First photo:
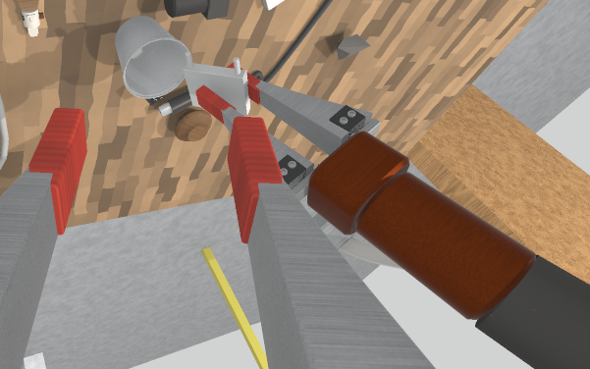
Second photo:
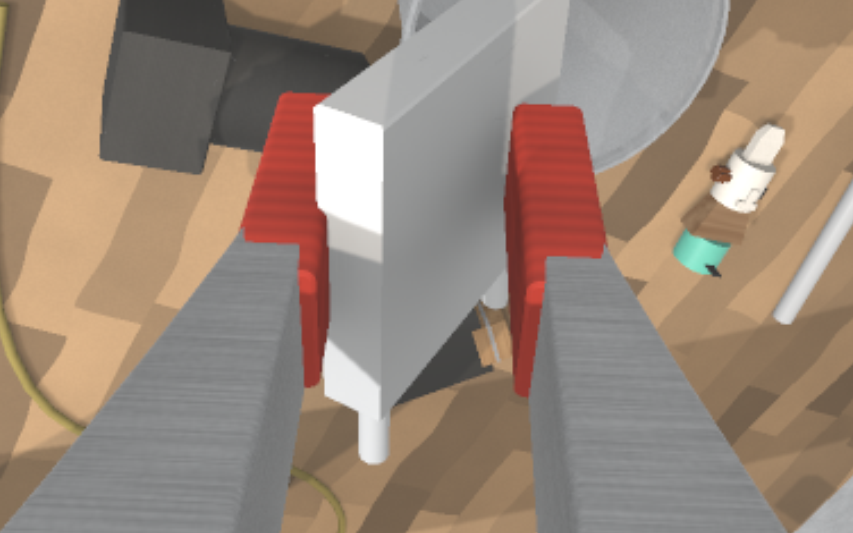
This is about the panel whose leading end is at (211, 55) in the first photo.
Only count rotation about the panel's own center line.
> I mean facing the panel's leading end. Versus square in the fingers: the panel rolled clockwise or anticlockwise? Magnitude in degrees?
28° anticlockwise
